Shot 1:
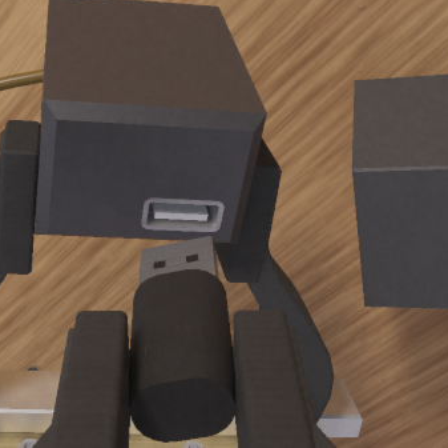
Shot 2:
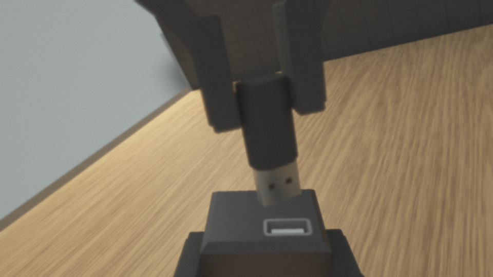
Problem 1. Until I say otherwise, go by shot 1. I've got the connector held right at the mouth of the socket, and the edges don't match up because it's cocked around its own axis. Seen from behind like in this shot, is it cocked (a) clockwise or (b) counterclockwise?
b

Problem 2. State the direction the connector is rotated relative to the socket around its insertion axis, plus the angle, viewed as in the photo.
counterclockwise, 21°

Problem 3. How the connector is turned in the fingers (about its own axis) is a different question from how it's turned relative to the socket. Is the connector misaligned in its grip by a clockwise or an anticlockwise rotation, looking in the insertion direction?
Anticlockwise

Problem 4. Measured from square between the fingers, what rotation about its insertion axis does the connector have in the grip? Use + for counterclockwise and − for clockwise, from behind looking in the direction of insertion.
12°

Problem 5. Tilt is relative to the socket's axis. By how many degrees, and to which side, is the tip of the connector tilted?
5° to the right

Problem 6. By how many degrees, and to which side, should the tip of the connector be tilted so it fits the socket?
5° to the left

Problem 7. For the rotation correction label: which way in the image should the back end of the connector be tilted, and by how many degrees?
Right, 5°

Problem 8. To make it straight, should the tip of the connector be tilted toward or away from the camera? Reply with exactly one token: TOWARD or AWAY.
TOWARD

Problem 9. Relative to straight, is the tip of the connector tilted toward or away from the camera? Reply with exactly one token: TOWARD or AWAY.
AWAY

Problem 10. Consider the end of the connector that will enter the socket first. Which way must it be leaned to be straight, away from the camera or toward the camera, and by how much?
Toward the camera, 8°

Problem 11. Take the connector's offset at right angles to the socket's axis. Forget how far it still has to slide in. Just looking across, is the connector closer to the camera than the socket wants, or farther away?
closer

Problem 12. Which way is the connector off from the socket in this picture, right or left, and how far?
Left, 2.0 mm

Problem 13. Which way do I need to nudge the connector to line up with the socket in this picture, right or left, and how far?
Right, 2.0 mm
